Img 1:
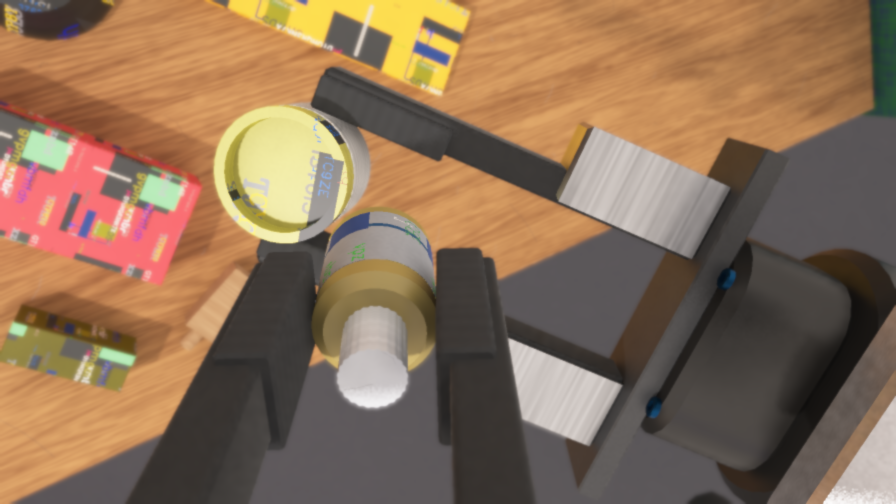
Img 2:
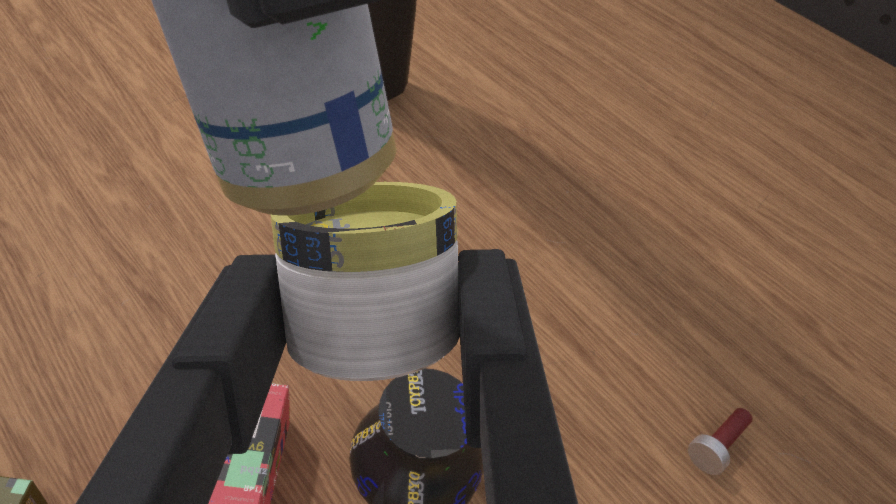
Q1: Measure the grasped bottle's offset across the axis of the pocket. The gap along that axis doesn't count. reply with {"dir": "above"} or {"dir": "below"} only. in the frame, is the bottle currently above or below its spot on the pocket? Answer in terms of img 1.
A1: {"dir": "below"}
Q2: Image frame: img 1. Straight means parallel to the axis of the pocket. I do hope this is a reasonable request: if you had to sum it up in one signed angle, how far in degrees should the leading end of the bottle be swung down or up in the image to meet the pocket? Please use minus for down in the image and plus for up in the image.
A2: -11°
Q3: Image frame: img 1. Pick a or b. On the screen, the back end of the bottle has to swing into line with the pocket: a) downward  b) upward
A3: b
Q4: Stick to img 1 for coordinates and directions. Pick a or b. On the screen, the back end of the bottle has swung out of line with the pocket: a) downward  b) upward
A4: a
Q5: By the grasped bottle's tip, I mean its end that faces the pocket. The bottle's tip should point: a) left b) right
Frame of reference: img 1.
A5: b
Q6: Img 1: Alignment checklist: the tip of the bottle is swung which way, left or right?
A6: left
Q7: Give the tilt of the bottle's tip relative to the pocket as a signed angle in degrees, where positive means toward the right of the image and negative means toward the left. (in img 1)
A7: -10°
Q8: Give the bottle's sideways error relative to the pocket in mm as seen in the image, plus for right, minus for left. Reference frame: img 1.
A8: +23.3 mm
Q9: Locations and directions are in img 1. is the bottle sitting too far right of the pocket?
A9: yes
